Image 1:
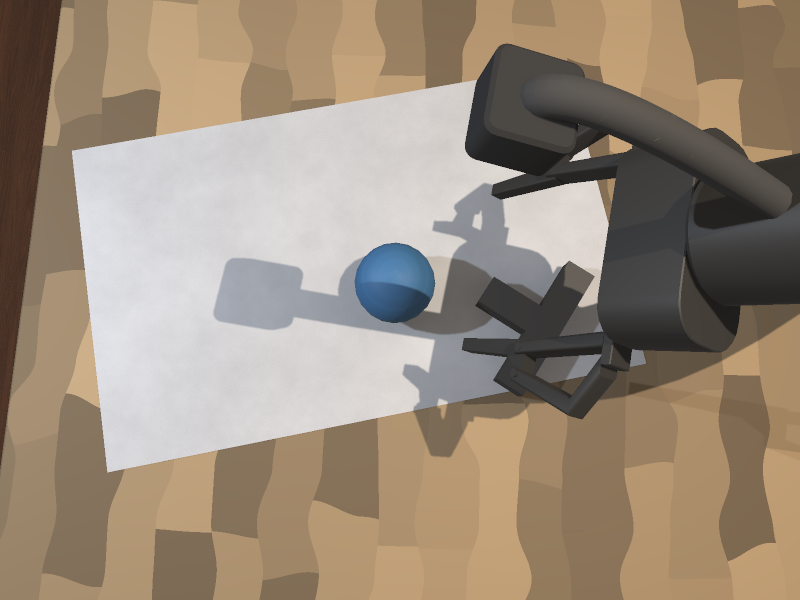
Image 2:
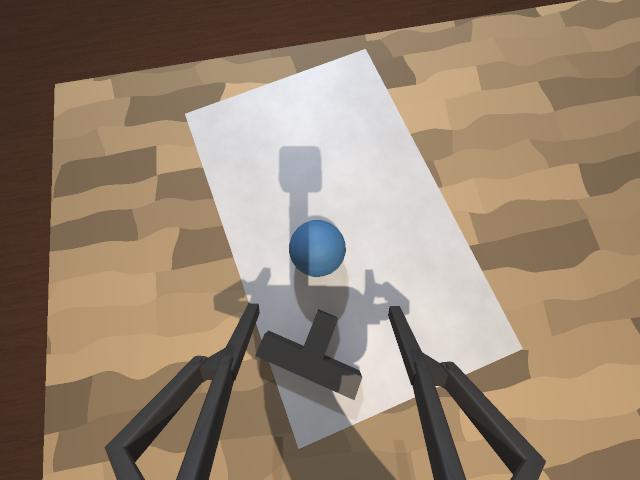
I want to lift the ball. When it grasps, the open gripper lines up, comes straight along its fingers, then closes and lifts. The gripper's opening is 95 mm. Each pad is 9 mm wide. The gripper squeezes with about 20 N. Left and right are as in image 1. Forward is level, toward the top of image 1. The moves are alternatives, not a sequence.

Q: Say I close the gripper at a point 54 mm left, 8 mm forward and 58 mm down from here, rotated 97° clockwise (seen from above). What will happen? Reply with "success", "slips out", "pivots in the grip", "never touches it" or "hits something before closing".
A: success

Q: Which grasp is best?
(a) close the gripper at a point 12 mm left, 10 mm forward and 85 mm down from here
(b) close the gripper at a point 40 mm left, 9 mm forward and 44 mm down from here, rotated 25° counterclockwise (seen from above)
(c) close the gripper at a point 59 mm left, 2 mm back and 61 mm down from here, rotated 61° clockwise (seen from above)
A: (c)

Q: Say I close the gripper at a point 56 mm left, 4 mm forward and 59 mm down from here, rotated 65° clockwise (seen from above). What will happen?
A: It's held firmly, and lifts cleanly.

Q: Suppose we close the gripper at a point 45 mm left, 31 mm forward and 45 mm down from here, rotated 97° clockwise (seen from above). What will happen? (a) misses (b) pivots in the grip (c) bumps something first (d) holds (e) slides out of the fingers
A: a

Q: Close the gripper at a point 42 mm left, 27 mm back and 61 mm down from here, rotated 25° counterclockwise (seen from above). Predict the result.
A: A finger hits the ball on the way in.
